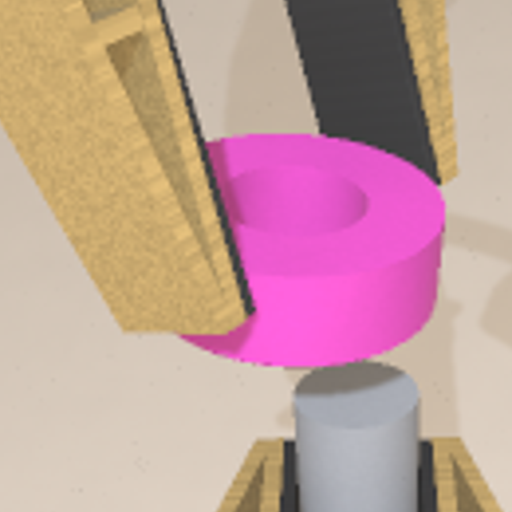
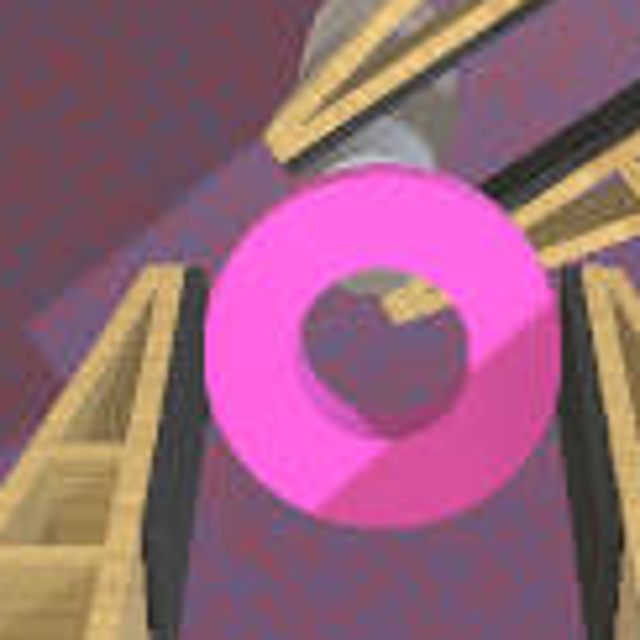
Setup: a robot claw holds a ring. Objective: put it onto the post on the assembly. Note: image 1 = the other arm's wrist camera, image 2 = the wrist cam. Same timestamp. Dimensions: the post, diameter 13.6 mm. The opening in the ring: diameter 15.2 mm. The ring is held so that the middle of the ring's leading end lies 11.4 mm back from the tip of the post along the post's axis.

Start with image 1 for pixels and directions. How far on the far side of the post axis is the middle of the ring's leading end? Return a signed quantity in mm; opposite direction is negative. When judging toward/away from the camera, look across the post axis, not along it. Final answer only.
3.3
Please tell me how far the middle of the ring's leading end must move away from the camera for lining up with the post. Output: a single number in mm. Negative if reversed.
-3.3
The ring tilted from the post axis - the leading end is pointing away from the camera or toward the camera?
Away
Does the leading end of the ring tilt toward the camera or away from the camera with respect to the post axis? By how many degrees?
Away, 2 degrees
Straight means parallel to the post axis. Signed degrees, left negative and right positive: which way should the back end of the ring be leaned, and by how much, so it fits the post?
-5°
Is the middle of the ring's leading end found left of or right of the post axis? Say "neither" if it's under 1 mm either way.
Left
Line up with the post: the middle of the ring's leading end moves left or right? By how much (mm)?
Right, 6.6 mm
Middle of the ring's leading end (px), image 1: (290, 287)
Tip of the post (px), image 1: (356, 393)
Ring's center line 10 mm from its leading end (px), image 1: (293, 201)
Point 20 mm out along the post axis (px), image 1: (351, 224)
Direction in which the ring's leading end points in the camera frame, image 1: [-0.06, 0.77, 0.63]
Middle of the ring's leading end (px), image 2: (385, 332)
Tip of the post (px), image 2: (371, 225)
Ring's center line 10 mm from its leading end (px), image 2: (382, 354)
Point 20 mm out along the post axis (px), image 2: (370, 278)
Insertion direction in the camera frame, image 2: [-0.01, -0.28, 0.96]
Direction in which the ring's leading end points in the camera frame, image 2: [0.02, -0.20, 0.98]
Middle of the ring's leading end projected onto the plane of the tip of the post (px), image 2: (385, 299)
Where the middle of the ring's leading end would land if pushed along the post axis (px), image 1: (295, 379)
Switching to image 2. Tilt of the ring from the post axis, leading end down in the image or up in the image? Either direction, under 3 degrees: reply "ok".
Down
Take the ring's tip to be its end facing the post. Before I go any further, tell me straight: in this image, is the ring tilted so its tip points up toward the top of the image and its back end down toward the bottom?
No
